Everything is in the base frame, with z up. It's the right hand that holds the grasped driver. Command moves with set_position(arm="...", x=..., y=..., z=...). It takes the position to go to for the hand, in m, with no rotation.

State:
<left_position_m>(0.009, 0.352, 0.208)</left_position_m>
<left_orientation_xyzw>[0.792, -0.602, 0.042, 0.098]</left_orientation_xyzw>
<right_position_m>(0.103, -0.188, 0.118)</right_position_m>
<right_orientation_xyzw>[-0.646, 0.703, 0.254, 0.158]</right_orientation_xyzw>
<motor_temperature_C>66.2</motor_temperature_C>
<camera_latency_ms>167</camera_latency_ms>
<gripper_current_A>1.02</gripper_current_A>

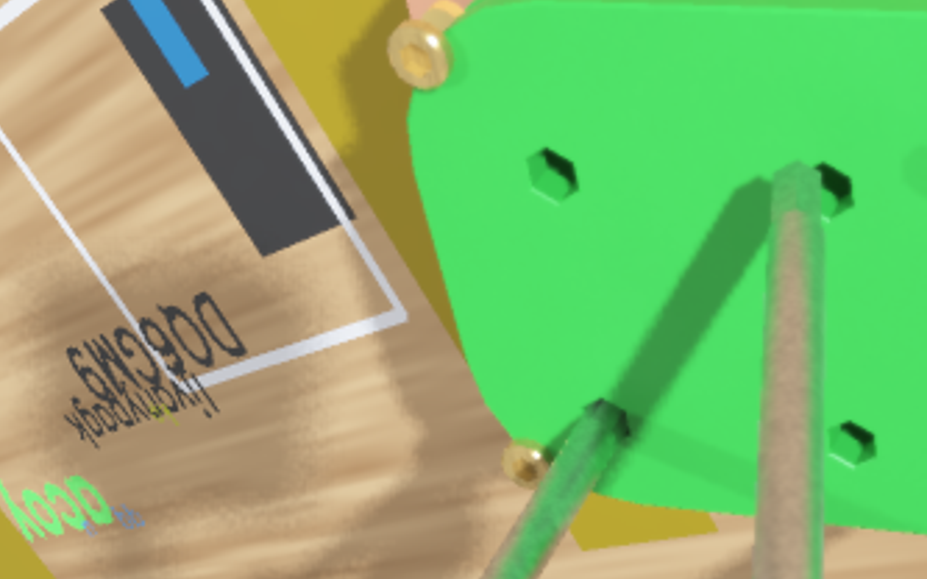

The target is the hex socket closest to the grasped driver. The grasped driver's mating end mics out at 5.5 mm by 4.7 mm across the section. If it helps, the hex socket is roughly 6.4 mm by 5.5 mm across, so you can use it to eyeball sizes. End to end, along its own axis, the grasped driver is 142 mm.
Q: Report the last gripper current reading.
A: 1.02 A
